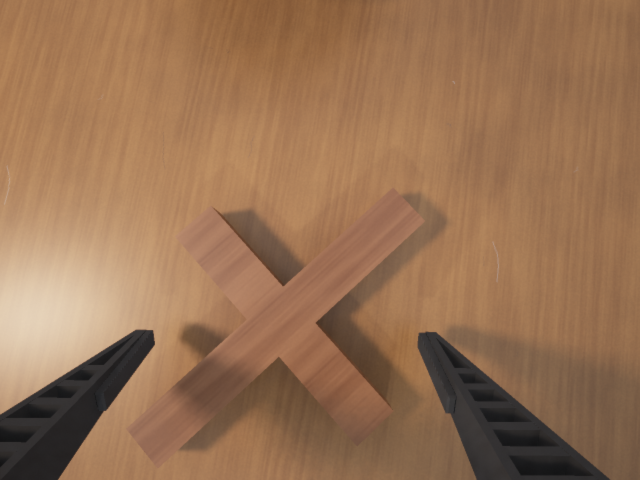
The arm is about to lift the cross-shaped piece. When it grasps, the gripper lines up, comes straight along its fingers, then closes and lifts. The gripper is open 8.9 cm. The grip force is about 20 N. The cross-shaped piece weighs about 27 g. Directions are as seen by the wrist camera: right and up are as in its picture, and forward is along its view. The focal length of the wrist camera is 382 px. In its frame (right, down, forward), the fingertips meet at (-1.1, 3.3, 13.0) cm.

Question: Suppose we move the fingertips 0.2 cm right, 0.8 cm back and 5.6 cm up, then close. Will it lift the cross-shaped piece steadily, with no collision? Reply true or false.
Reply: false
